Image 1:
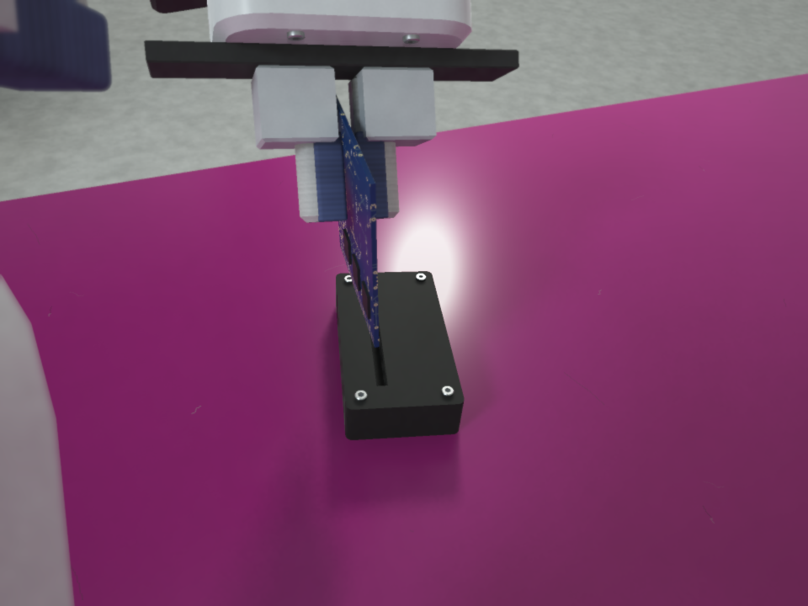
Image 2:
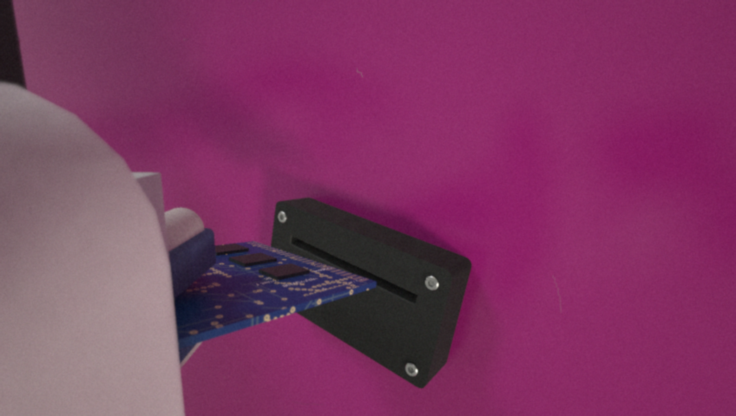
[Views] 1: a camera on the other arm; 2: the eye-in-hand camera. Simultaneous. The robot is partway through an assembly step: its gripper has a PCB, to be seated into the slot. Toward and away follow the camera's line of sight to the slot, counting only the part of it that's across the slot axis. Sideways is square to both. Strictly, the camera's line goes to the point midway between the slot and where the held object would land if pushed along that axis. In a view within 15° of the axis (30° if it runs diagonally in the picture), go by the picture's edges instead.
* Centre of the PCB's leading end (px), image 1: [358, 292]
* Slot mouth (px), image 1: [374, 331]
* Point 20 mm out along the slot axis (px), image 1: [376, 291]
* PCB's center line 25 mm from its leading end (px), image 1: [355, 240]
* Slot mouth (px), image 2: [346, 266]
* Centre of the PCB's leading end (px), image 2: [306, 260]
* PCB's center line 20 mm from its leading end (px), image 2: [249, 271]
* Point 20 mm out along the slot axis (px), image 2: [306, 282]
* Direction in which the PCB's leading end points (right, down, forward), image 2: [0.63, -0.01, 0.78]
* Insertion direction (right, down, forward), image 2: [0.57, -0.10, 0.82]
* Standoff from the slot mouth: 20.3 mm
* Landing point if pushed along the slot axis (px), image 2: [347, 247]
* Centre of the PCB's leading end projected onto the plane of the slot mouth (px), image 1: [357, 333]
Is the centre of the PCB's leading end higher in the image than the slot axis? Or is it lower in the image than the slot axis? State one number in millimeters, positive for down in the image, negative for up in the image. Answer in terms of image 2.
-6.2
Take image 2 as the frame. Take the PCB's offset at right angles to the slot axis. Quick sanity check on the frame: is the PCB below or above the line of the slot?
Above
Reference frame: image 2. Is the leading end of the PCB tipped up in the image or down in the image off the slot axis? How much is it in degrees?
Down, 6 degrees
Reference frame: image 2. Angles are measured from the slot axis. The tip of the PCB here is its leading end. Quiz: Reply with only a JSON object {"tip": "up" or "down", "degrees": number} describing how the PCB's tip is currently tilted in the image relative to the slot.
{"tip": "down", "degrees": 6}
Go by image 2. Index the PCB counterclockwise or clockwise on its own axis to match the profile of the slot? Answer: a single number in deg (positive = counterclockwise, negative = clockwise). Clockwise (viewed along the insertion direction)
-9
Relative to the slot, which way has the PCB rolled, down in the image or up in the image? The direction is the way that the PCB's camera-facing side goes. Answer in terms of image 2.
Up
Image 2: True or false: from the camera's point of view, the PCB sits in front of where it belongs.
True
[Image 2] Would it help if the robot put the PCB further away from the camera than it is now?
Yes
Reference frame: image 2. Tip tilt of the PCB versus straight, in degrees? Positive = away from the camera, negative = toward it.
-2°
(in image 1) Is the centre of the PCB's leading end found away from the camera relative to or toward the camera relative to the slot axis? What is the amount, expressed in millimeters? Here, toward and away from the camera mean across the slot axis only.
Toward, 1.7 mm
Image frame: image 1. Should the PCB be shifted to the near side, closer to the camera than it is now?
No
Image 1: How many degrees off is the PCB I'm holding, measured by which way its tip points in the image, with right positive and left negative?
3°
